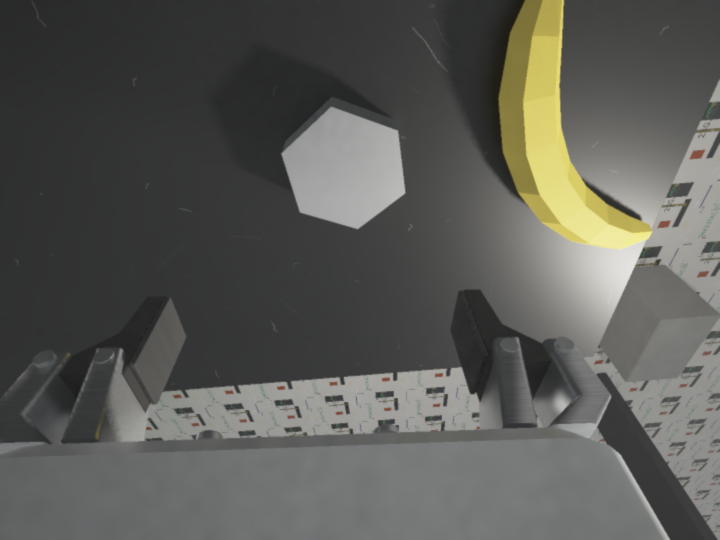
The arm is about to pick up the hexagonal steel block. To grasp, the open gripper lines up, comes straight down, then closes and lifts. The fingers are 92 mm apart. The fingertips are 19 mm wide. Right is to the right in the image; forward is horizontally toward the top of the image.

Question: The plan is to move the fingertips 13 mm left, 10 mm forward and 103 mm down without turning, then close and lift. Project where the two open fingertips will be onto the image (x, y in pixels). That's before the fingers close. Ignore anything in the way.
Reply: (214, 165) and (388, 163)

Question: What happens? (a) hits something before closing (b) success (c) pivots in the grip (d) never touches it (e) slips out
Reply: a

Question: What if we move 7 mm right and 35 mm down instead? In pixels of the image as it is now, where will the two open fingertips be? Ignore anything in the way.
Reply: (227, 254) and (451, 250)

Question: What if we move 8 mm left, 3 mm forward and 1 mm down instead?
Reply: (152, 310) and (431, 303)

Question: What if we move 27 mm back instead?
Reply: (199, 368) and (443, 361)

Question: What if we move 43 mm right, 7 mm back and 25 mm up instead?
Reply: (306, 388) and (611, 379)

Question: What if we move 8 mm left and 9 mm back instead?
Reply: (163, 336) and (427, 329)

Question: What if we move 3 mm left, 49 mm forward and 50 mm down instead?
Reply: (177, 118) and (433, 116)

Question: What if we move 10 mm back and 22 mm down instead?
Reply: (205, 294) and (437, 289)

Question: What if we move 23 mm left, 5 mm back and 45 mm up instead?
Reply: (27, 467) and (402, 453)
